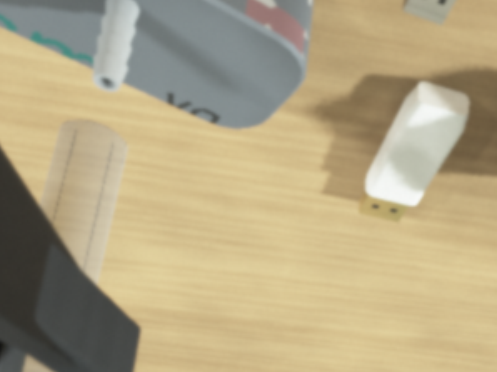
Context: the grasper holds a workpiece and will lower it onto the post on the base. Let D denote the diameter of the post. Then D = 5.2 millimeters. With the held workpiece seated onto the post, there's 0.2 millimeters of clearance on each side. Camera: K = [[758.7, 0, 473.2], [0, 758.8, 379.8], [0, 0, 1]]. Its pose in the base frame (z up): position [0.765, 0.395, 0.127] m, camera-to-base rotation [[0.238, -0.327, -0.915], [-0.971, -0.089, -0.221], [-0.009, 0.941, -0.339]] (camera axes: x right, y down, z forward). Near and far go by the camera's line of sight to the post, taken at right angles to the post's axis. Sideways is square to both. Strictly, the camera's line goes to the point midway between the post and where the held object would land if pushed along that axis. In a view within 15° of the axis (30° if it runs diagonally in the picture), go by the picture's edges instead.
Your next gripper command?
It's lined up and straight, so push it straight on.

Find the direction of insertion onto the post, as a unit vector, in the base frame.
[0.00, 0.00, -1.00]

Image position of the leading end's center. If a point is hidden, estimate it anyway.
(94, 138)

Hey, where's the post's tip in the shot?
(106, 83)

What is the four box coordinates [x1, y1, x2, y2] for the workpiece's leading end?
[60, 118, 127, 156]

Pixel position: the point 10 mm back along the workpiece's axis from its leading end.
(81, 192)

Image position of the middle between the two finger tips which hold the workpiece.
(60, 360)

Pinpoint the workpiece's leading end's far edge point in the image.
(91, 153)

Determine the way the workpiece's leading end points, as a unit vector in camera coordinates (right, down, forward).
[0.04, -0.95, 0.32]

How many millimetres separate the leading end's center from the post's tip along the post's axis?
10.9 mm

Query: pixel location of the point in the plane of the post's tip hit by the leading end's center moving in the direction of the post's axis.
(106, 83)

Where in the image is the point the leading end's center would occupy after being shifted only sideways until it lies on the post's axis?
(94, 138)

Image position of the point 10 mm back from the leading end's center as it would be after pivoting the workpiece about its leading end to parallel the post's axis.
(83, 191)
